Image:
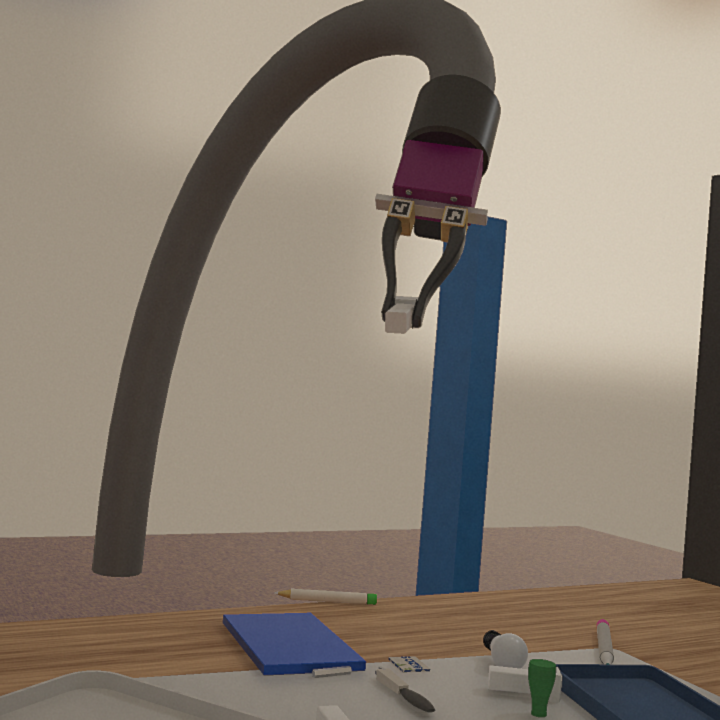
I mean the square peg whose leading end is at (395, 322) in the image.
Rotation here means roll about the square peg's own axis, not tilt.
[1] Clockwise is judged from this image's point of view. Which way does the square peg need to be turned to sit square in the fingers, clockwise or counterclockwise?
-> clockwise
